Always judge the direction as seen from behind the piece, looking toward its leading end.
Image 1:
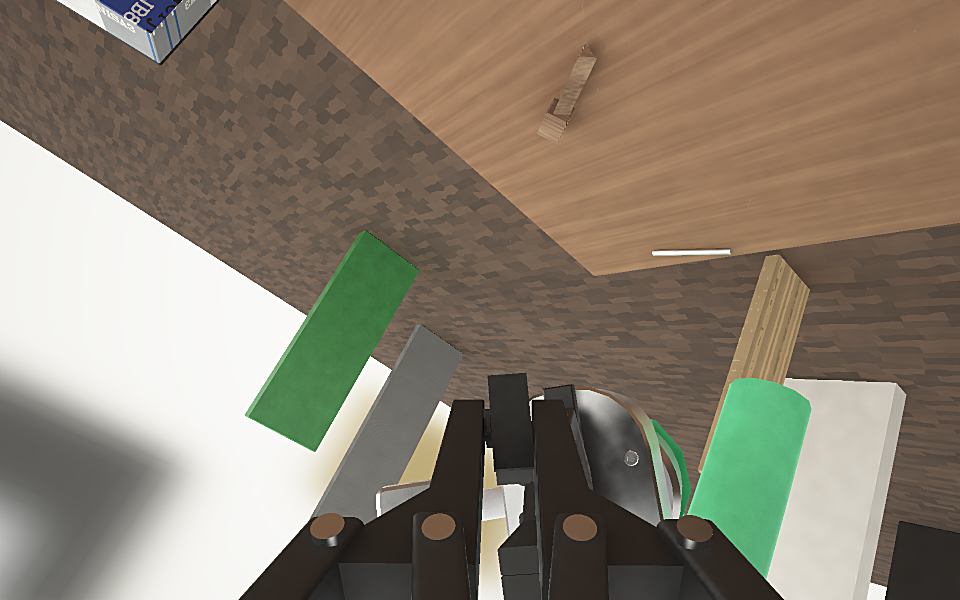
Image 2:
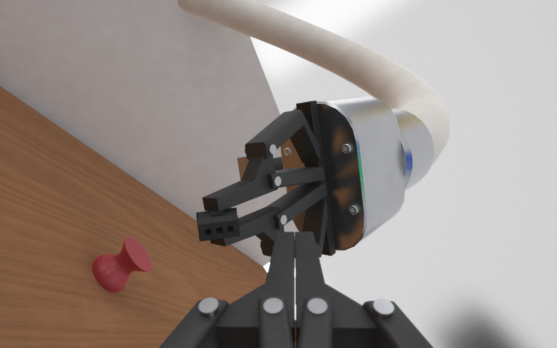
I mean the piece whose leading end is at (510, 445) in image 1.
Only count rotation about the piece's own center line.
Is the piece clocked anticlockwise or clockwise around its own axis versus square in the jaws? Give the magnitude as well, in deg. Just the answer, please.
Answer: 4° anticlockwise
